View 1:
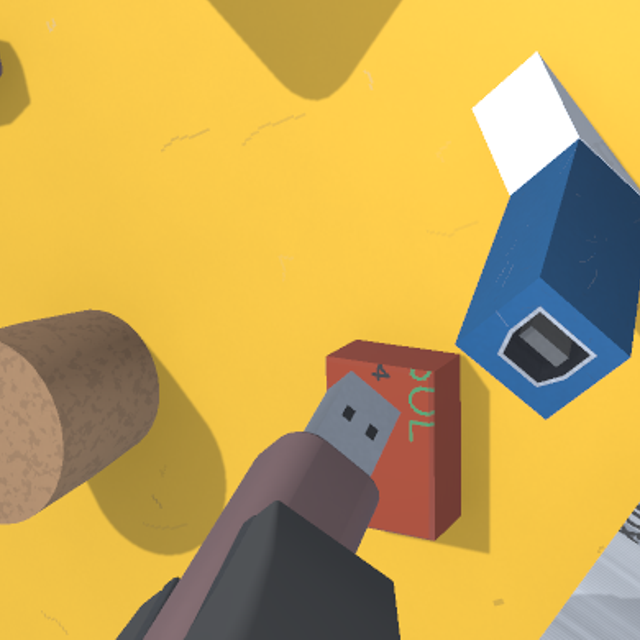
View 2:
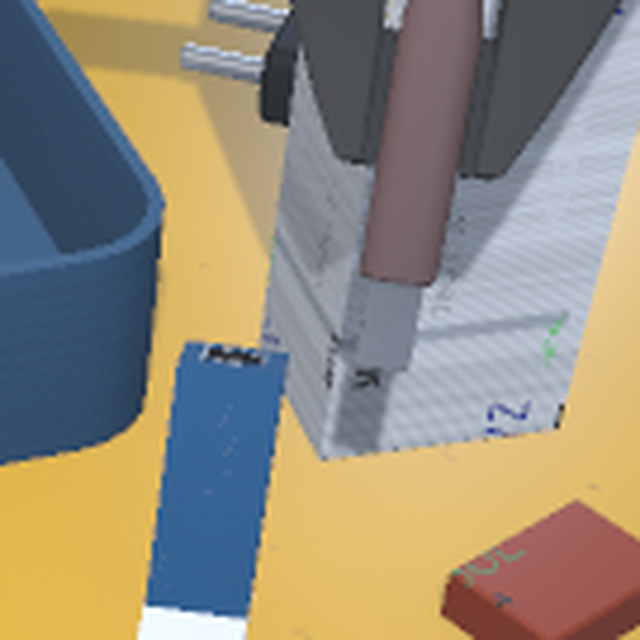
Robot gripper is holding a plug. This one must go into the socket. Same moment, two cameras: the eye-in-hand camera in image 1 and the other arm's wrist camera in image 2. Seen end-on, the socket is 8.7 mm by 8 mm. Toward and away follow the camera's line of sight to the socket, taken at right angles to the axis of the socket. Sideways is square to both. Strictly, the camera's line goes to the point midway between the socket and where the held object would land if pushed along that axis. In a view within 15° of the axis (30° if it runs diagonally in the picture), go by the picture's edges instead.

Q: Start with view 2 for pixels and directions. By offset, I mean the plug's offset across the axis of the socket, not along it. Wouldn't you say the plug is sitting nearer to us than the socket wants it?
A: Yes
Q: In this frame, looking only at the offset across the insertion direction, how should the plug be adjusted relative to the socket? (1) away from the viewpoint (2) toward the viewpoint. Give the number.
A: 1
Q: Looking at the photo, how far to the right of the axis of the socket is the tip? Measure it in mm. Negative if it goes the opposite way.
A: 20.1
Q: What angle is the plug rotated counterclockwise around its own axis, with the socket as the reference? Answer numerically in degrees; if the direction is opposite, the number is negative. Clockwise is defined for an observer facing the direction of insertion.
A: 0
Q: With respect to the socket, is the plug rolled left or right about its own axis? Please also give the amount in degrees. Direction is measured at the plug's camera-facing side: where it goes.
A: 0°
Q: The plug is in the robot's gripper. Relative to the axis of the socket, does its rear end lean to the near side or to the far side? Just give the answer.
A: near side
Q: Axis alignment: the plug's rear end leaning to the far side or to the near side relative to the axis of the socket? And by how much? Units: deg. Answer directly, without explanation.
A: 2° to the near side
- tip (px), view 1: [357, 405]
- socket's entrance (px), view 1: [542, 351]
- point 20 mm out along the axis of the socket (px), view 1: [511, 475]
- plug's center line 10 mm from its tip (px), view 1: [325, 465]
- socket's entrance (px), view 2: [234, 356]
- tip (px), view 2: [382, 363]
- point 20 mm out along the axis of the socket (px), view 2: [255, 211]
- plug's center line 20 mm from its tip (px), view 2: [408, 213]
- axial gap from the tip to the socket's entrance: 3.9 mm
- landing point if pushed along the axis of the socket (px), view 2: [377, 391]
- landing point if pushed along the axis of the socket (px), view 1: [367, 383]
